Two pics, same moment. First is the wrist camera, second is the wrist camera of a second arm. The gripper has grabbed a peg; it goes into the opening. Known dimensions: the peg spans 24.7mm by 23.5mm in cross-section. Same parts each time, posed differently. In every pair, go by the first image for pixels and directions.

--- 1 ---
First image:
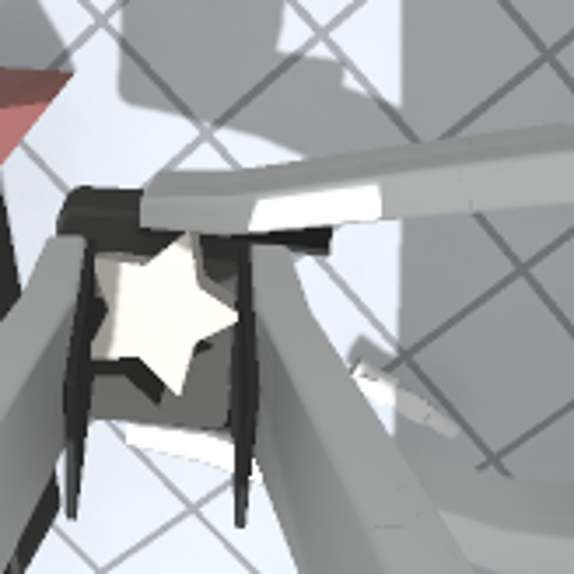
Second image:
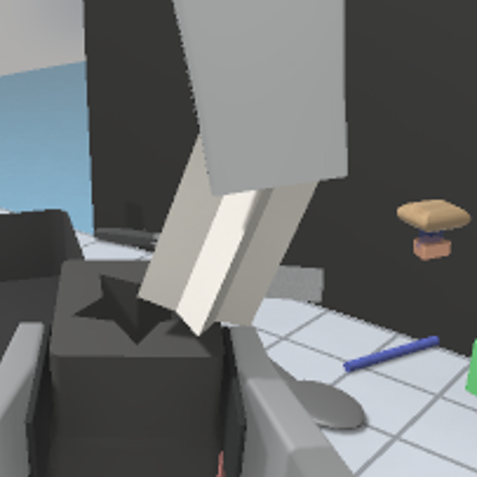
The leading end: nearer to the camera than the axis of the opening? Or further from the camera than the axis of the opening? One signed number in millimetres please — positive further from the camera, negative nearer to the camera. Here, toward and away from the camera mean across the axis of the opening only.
-11.9

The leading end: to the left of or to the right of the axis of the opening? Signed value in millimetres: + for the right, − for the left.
5.2

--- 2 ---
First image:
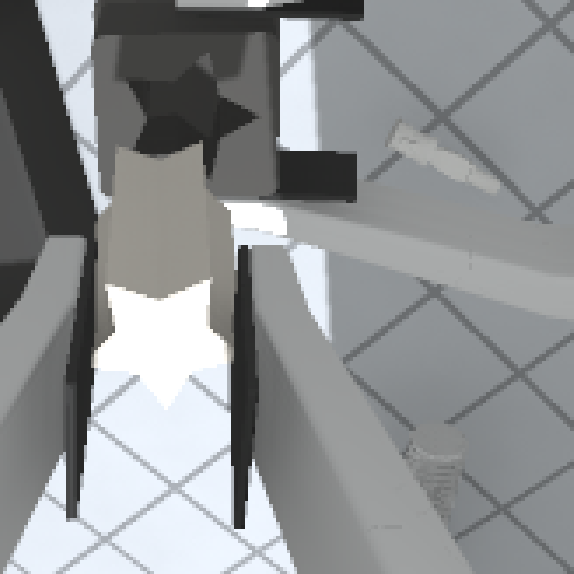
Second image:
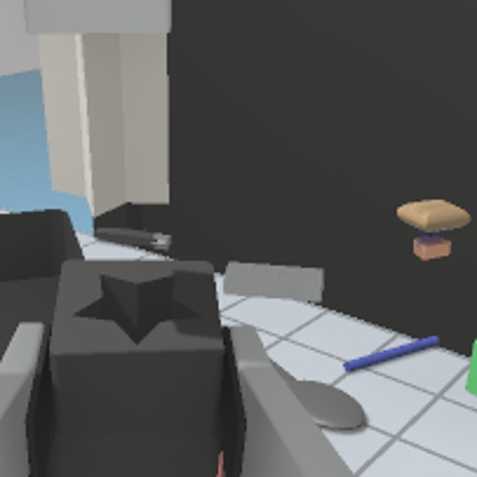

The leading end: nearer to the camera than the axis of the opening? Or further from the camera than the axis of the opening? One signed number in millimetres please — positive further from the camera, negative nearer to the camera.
5.0

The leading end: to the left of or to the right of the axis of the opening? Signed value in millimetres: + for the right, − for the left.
-4.0

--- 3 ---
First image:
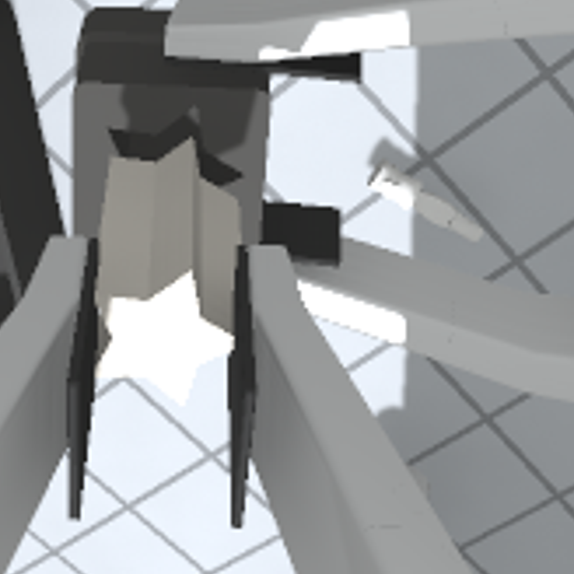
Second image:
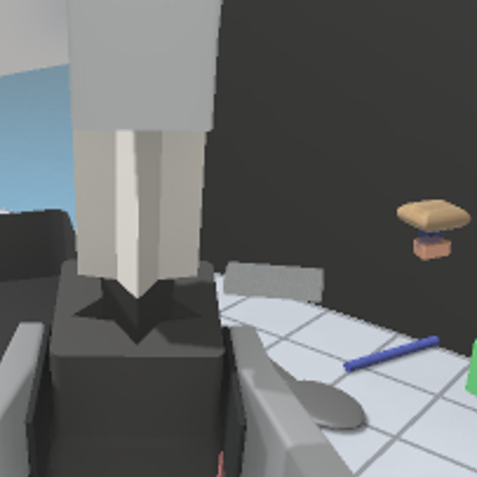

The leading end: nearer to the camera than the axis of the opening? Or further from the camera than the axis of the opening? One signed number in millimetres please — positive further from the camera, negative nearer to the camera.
0.0

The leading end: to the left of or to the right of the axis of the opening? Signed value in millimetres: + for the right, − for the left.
0.0

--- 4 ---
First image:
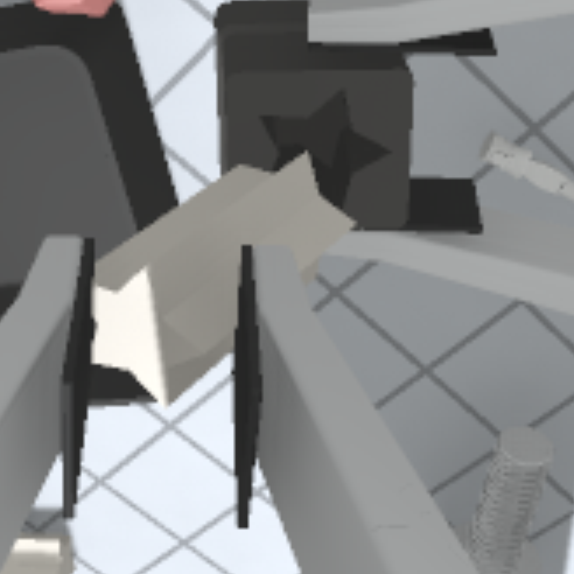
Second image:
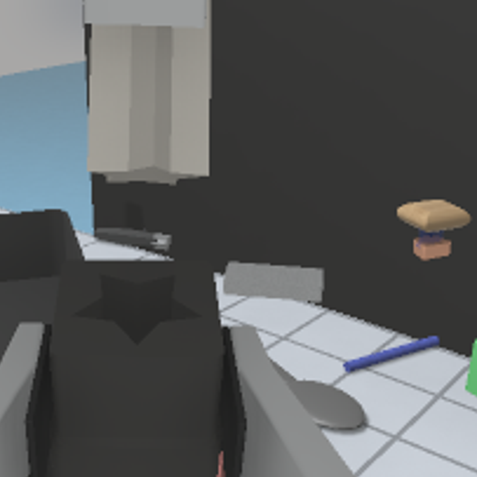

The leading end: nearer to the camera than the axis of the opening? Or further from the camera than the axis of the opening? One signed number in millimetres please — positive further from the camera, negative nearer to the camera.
-2.7

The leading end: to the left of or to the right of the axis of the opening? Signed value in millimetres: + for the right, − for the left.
-6.9
